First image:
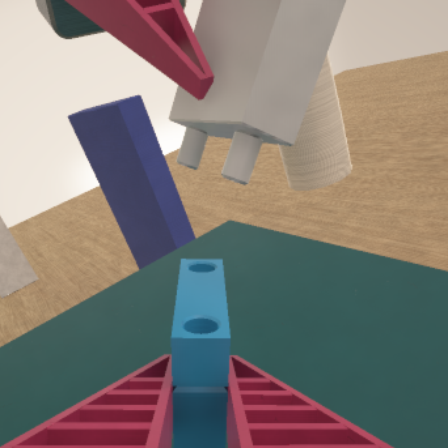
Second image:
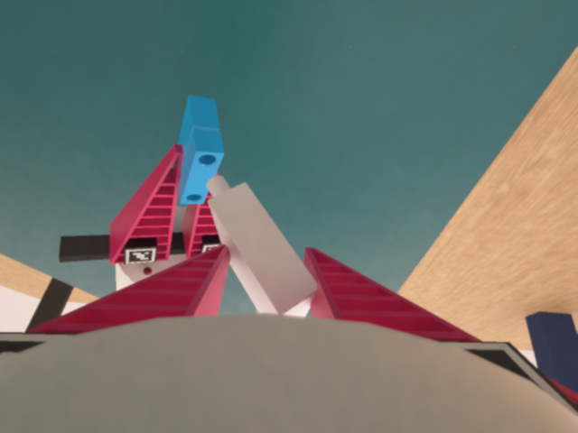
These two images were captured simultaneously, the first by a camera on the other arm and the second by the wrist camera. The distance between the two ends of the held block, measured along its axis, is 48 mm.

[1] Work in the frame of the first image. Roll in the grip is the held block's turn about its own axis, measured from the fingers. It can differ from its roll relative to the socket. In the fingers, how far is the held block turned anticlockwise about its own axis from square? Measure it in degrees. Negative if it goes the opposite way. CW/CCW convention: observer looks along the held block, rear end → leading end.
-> 1

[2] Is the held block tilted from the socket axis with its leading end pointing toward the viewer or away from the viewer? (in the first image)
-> Toward

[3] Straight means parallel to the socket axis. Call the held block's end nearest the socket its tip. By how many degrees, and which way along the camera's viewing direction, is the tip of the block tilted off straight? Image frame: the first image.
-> 11° toward the camera
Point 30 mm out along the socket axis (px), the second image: (208, 244)

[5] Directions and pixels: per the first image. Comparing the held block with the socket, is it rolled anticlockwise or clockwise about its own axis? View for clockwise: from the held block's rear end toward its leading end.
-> Anticlockwise
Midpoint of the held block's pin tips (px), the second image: (220, 204)
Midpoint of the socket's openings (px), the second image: (200, 181)
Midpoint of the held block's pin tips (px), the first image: (207, 173)

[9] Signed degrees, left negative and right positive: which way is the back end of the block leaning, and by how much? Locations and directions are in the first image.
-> +18°
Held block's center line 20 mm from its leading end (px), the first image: (235, 86)
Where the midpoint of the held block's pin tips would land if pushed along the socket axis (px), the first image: (206, 261)
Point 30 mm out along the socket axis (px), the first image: (203, 151)
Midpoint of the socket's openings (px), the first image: (201, 291)
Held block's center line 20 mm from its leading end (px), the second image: (248, 247)

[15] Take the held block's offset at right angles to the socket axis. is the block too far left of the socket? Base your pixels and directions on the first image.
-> no

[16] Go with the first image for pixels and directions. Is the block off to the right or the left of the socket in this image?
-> The right
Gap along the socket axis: 22 mm
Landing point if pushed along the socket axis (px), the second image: (212, 154)

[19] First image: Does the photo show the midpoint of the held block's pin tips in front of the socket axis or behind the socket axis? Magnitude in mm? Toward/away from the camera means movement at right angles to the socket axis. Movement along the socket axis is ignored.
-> Behind, 19 mm

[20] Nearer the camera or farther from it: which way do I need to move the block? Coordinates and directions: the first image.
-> Nearer the camera.
